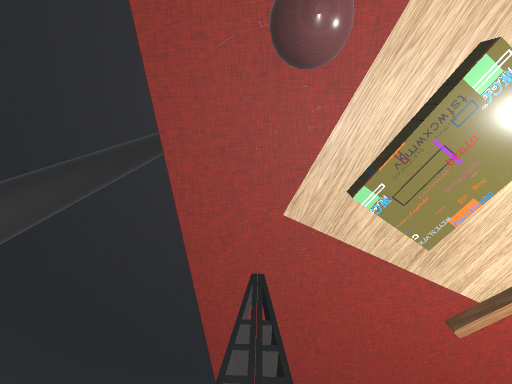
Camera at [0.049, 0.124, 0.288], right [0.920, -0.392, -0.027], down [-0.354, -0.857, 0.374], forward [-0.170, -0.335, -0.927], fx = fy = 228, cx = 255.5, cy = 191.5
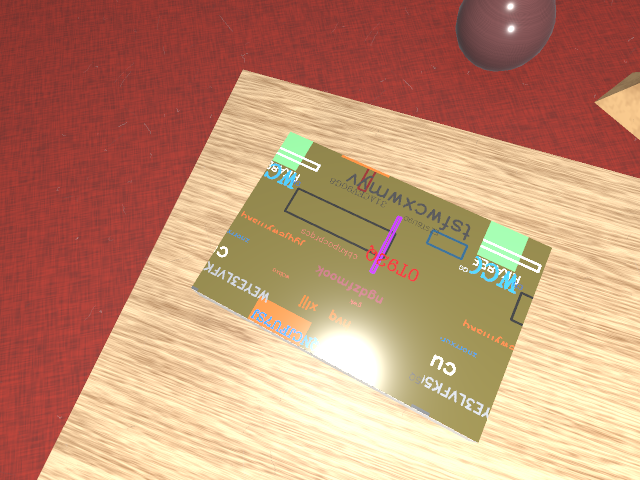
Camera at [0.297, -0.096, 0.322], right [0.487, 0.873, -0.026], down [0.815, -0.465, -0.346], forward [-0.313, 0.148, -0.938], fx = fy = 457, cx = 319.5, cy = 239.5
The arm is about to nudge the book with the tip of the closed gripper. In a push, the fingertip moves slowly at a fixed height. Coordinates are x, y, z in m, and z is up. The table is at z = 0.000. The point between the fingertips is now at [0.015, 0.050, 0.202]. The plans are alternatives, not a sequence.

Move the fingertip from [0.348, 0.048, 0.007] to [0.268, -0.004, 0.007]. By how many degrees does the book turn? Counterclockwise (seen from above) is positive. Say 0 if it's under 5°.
0

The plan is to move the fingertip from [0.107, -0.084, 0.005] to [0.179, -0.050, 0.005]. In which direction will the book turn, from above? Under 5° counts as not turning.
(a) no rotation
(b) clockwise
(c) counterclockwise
a

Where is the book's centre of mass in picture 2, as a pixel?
[371, 272]

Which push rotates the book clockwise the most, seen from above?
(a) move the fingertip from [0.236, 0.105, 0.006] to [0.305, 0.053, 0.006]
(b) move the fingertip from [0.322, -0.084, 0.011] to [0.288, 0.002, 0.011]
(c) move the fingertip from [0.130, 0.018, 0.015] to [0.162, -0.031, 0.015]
(a)

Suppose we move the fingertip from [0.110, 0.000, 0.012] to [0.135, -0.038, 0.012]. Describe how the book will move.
It slides, and turns counterclockwise by about 10° (seen from above).

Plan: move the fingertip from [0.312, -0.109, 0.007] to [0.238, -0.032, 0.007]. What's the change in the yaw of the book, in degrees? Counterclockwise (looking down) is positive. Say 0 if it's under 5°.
0

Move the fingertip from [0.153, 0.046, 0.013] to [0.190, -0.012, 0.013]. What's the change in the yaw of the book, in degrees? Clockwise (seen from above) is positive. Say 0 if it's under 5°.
-10

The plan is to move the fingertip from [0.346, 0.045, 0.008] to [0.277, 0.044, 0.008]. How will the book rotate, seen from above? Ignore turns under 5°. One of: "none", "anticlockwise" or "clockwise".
anticlockwise

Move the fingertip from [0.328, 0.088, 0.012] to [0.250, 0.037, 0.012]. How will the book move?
It slides, and turns counterclockwise by about 10° (seen from above).
